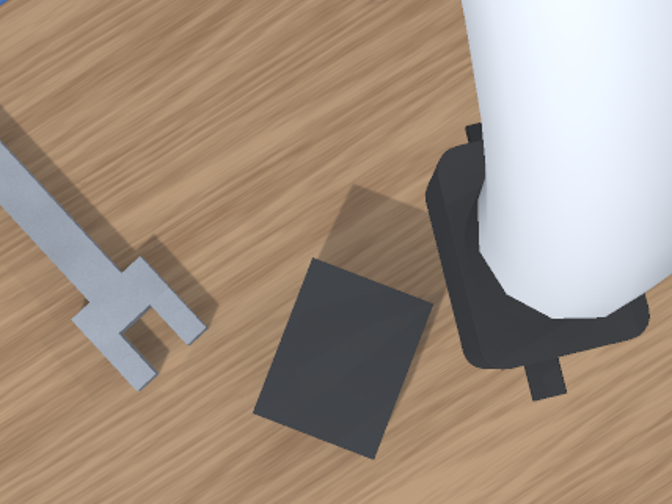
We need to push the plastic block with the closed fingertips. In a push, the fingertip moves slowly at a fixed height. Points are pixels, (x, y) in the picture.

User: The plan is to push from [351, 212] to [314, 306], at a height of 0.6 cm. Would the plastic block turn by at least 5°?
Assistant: Yes.
